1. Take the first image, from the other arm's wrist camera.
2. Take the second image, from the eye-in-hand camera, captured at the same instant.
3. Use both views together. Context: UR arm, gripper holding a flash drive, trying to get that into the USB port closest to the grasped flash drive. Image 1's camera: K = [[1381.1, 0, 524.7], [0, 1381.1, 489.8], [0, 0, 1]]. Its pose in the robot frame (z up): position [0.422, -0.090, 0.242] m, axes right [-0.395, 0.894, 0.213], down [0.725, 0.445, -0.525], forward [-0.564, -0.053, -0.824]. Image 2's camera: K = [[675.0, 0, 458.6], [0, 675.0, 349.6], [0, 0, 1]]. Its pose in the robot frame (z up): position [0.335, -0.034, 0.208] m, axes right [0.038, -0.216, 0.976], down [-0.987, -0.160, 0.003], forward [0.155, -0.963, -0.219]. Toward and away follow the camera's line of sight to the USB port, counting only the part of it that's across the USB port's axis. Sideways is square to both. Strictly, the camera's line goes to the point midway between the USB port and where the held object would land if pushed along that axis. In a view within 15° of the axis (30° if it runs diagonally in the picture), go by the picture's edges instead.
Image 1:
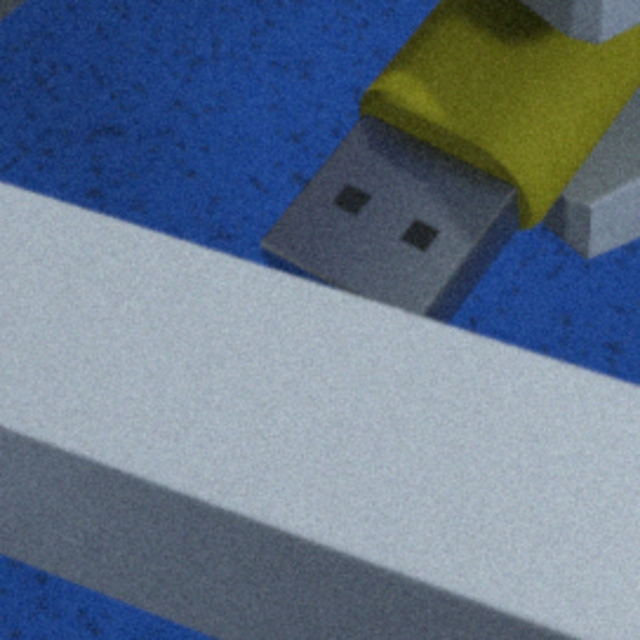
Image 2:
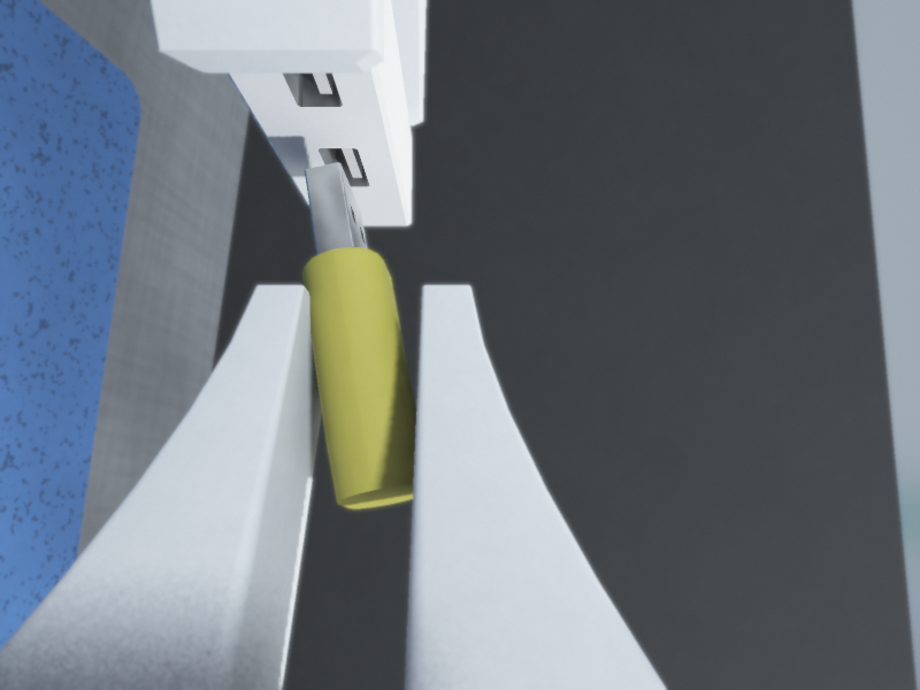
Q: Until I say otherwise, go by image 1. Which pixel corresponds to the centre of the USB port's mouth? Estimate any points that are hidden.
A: (238, 329)
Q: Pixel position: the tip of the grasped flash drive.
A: (339, 302)
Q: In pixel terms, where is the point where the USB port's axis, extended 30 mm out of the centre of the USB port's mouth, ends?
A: (442, 49)
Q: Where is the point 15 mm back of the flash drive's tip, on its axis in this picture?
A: (468, 136)
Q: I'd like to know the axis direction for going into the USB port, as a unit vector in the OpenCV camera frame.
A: [-0.39, 0.75, -0.53]
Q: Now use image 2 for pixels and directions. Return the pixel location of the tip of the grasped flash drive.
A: (334, 190)
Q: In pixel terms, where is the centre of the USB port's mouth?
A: (345, 168)
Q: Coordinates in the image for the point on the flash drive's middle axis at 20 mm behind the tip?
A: (357, 333)
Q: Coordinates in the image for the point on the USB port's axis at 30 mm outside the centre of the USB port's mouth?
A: (339, 388)
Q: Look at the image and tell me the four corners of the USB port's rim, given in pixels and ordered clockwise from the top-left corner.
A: (317, 148), (357, 148), (370, 186), (335, 186)
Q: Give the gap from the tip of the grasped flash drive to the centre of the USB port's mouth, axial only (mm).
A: 5
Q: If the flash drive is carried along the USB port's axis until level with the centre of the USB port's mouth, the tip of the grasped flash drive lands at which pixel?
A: (335, 154)
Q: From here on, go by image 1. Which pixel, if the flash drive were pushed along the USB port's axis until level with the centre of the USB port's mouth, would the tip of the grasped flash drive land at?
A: (303, 356)
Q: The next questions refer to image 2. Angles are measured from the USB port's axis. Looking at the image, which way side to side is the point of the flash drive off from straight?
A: Left
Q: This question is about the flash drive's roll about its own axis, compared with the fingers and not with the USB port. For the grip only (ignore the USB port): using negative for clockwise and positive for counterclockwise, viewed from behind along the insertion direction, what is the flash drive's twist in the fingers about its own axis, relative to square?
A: 4°
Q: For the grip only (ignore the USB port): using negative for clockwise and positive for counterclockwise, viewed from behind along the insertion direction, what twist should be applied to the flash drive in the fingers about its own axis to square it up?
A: -4°
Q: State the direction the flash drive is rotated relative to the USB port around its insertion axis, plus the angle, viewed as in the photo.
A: counterclockwise, 3°
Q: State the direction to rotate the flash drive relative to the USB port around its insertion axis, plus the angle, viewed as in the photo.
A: clockwise, 3°
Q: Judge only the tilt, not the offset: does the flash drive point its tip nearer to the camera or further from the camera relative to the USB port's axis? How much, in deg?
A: 12° further
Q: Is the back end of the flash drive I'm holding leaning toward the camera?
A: Yes.
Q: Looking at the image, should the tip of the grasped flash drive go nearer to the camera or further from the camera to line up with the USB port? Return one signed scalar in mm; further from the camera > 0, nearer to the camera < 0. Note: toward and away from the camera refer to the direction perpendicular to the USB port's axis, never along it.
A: +4
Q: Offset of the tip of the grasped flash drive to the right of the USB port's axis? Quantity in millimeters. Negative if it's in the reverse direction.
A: -1
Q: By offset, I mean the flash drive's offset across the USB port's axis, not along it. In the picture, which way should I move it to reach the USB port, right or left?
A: right
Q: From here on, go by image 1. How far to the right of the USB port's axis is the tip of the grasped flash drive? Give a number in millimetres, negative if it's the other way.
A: +4
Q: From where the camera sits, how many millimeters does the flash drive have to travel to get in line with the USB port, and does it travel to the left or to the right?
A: 4 mm, to the left
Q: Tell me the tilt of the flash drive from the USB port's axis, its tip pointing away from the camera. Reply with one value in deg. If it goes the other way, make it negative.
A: +15
